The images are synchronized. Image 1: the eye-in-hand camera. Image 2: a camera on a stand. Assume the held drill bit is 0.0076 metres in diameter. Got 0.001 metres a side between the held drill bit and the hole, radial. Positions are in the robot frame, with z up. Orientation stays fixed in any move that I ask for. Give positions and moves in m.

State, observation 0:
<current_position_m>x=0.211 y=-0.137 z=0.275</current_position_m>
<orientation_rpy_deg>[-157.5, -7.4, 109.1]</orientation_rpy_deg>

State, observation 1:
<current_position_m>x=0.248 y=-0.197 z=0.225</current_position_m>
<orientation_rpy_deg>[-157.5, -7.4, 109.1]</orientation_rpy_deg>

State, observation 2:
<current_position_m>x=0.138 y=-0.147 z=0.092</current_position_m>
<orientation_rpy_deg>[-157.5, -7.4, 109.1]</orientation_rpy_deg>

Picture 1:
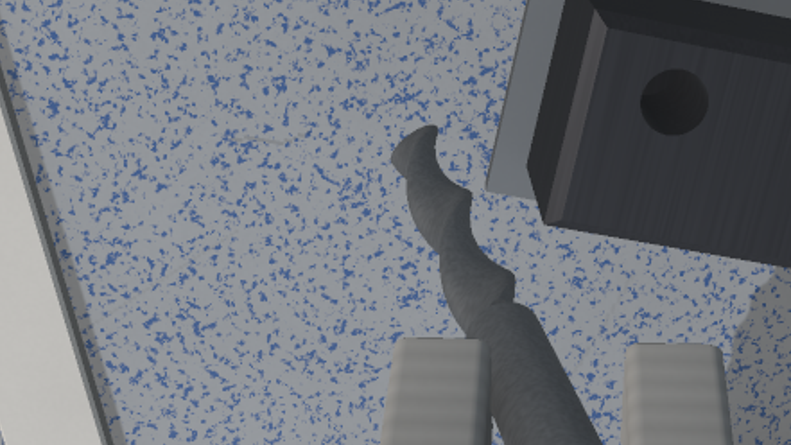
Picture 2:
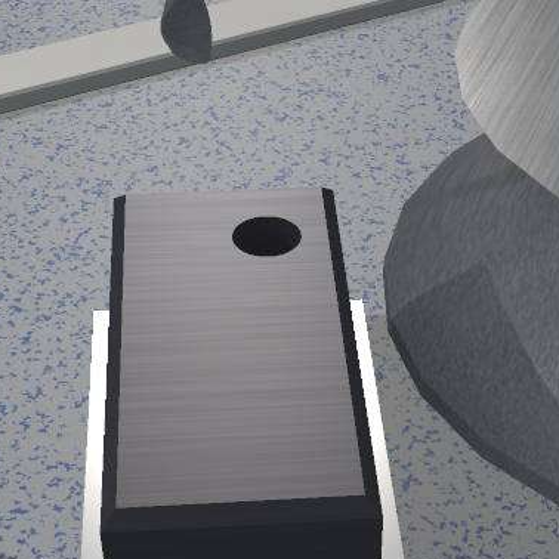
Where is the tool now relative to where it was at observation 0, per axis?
x=-0.073 y=-0.010 z=-0.183
